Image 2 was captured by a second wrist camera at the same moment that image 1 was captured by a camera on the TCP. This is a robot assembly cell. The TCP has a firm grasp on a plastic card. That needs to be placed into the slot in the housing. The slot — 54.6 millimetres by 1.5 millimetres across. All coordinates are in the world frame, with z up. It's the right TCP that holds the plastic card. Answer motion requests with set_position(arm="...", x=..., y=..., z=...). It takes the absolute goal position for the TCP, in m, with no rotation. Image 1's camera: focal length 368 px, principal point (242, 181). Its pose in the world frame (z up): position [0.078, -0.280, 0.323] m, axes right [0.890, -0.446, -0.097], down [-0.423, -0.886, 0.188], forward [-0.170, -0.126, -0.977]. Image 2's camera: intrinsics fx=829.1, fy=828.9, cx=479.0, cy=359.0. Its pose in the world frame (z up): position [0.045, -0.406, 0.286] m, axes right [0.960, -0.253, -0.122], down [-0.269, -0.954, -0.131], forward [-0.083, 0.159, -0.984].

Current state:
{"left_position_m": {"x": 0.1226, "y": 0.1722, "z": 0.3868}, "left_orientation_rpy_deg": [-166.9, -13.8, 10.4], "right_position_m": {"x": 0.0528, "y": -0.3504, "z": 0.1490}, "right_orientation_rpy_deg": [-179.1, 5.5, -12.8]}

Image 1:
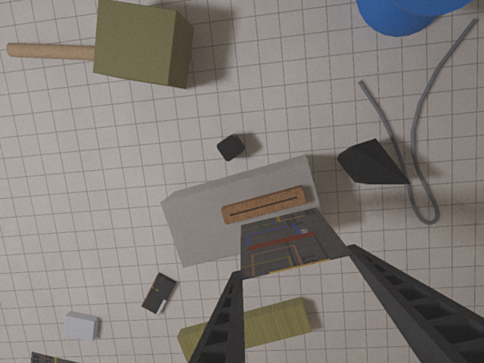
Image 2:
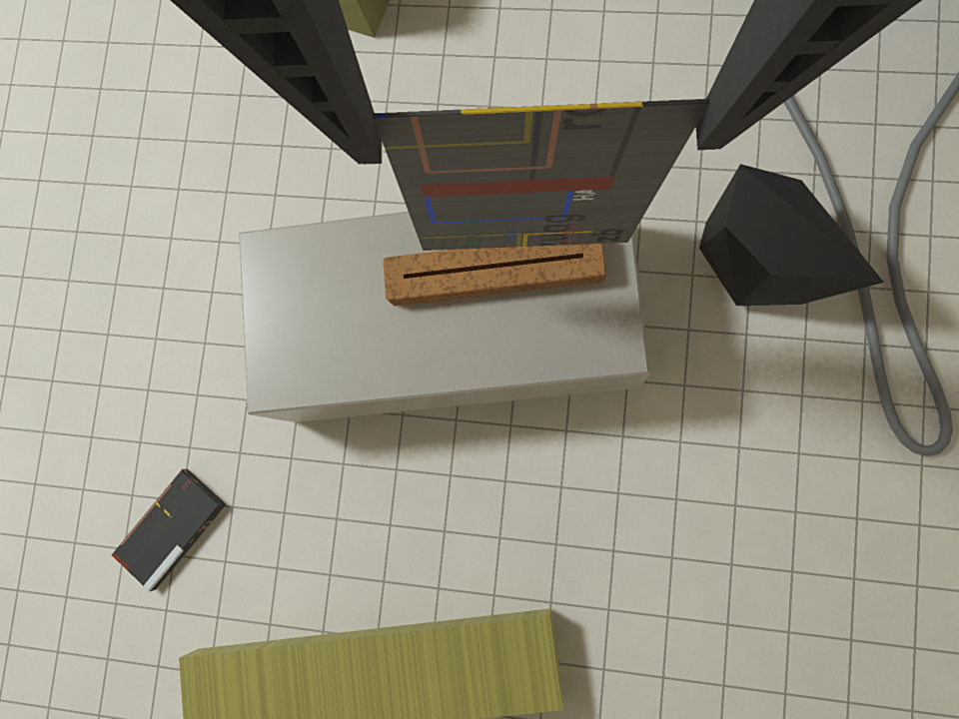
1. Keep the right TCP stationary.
set_position(arm="right", x=0.0528, y=-0.3504, z=0.1490)

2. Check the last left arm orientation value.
[-166.9, -13.8, 10.4]
